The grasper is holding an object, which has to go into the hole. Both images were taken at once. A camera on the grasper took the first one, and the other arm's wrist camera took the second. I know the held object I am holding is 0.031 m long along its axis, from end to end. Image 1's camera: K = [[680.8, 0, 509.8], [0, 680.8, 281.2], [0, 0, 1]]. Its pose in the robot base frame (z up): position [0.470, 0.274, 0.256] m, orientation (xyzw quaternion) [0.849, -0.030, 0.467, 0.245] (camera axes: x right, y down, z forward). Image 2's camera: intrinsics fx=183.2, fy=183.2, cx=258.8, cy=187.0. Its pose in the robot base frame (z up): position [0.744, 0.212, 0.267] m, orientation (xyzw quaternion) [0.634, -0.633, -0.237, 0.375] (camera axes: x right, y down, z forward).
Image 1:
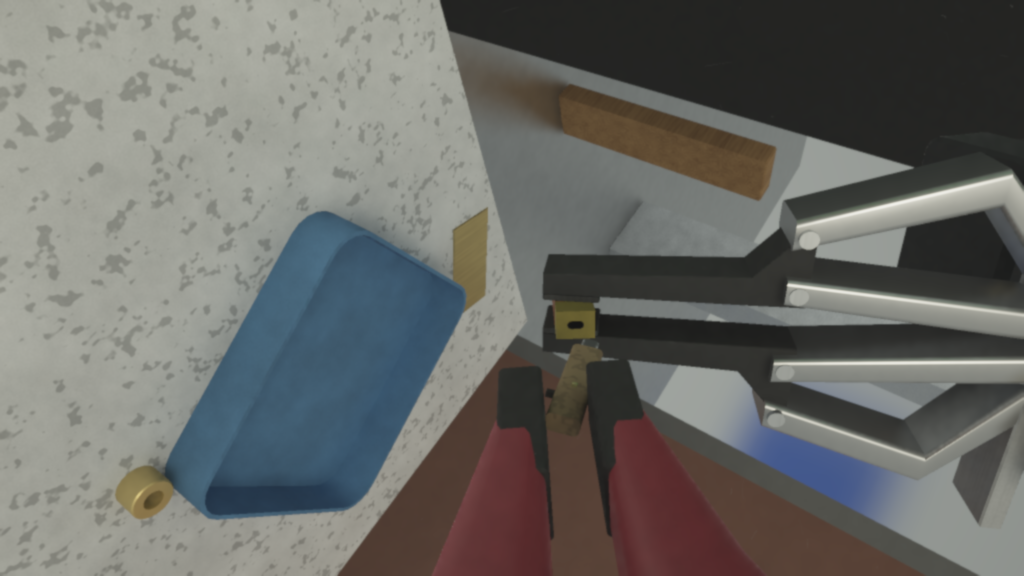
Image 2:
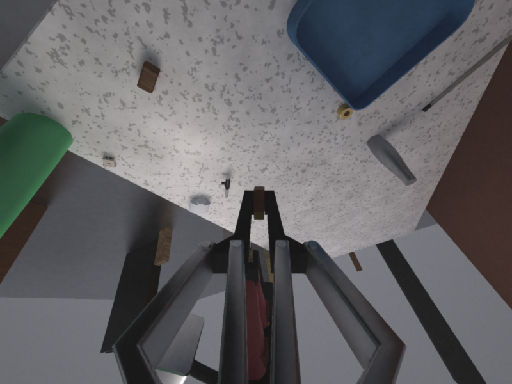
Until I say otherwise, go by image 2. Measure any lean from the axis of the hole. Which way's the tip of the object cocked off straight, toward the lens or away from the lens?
Toward
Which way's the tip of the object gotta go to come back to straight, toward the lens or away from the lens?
Away
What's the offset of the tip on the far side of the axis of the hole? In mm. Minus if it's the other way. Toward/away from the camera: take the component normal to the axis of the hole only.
-1
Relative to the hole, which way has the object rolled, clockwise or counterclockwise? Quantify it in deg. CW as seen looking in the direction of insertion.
clockwise, 8.5°
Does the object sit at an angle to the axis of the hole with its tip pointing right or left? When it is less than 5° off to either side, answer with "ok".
ok
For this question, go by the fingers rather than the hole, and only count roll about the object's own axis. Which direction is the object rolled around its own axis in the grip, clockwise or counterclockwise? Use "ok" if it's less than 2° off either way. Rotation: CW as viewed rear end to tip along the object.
clockwise
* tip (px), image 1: (590, 342)
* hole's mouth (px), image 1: (575, 325)
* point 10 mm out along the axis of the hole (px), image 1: (578, 344)
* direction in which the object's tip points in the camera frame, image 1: [0.27, -0.42, 0.87]
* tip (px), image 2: (249, 242)
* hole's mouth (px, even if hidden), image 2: (259, 216)
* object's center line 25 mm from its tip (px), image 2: (250, 260)
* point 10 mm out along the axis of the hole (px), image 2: (259, 227)
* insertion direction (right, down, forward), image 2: [0.00, -0.96, -0.29]
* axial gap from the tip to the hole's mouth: 23 mm
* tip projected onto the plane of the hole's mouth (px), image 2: (249, 217)
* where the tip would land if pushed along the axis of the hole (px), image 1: (581, 298)
